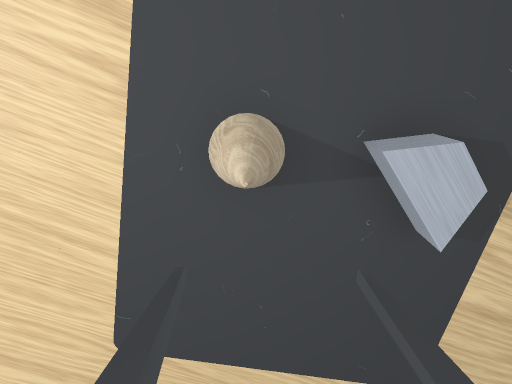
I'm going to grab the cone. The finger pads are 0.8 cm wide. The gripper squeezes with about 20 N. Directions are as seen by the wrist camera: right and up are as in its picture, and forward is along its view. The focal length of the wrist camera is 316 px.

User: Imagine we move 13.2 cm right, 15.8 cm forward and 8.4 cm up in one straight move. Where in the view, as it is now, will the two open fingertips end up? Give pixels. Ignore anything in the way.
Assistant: (376, 131) and (449, 133)

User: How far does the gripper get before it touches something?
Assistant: About 15.4 cm

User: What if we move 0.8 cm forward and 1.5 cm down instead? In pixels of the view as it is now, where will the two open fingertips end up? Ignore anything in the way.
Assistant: (190, 305) and (350, 308)

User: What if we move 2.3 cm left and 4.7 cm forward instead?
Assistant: (161, 250) and (284, 253)

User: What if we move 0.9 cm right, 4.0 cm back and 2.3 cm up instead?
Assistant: (186, 223) and (440, 229)

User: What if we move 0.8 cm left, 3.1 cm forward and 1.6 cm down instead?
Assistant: (184, 291) and (320, 293)

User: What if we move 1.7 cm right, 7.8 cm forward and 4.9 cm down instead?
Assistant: (241, 320) and (344, 321)

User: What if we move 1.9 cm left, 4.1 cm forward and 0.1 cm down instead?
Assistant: (166, 255) and (294, 257)

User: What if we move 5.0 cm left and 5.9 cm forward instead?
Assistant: (120, 246) and (236, 249)

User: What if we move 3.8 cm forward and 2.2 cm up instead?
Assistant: (202, 209) and (332, 213)
